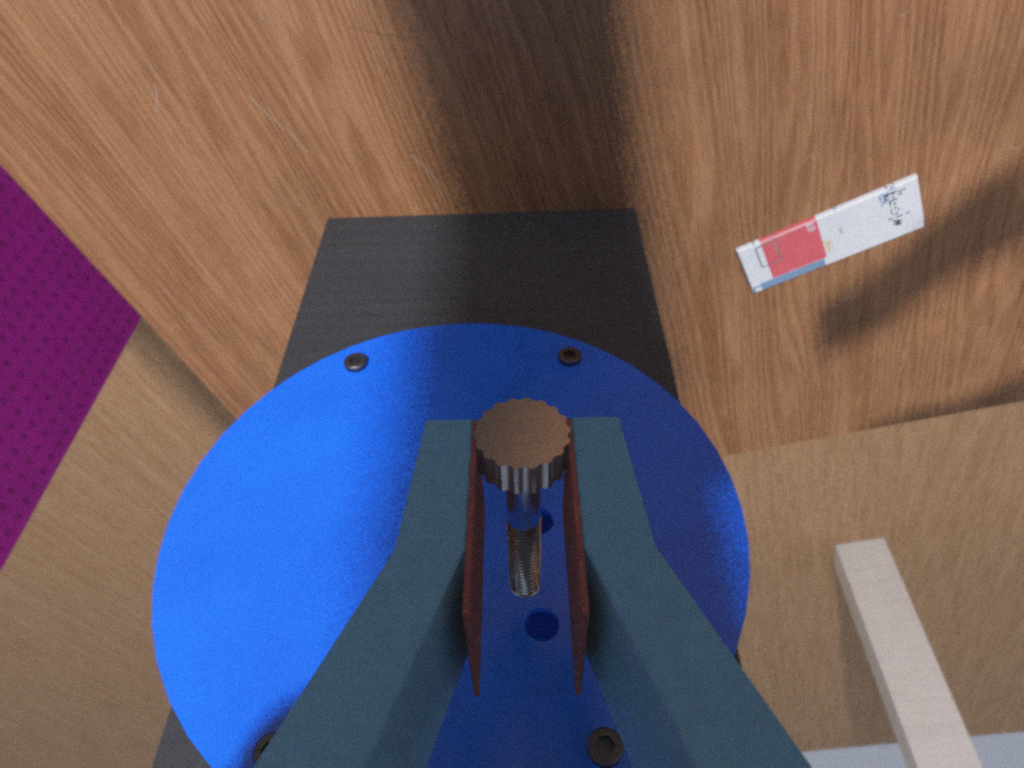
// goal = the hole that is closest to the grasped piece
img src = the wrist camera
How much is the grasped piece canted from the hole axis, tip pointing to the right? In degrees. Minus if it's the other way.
-1

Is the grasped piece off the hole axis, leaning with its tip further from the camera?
no

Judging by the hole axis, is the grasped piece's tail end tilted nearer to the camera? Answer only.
no

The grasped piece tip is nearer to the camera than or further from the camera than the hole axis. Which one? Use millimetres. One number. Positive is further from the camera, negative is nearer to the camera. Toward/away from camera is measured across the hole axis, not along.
+3.5

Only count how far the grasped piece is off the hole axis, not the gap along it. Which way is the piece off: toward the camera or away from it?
Away from the camera, 3.5 mm.
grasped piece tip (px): (525, 584)
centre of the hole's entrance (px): (541, 624)
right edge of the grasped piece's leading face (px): (540, 584)
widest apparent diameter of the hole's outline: 35 px
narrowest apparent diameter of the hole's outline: 33 px
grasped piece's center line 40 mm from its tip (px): (522, 442)
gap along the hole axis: 9.8 mm
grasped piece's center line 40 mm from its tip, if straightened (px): (519, 455)
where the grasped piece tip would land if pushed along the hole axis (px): (525, 607)
